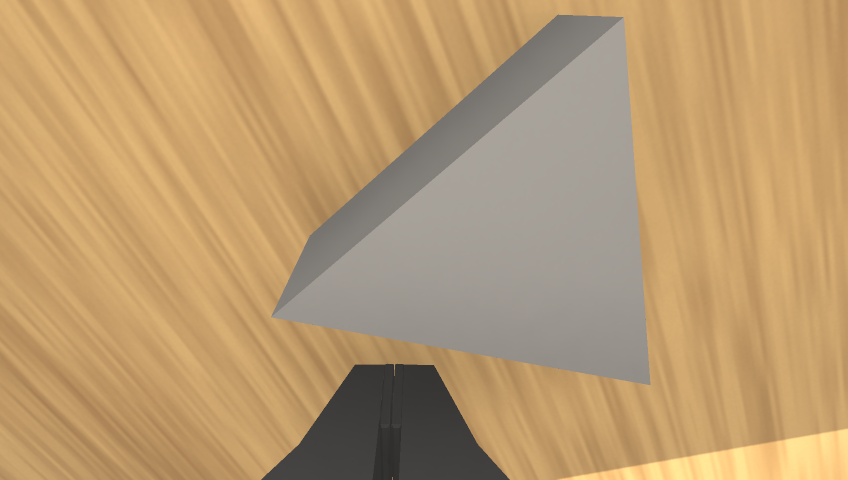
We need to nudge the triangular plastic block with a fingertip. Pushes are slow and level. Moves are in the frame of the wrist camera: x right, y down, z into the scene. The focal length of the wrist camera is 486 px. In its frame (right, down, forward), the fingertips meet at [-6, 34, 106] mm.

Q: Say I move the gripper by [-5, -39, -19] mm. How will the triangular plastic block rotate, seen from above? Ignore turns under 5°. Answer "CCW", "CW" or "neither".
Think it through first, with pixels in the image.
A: The push goes from [395, 394] to [358, 208].
In the image, it goes mostly up.
The center of mass is at [495, 222]. Projected to the push's height, it's at [490, 208].
The push's line passes left of the center of mass.
Pushing up, left of the center of mass, turns it clockwise.
Answer: CW

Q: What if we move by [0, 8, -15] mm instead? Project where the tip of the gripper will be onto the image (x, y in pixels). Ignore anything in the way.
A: [390, 464]
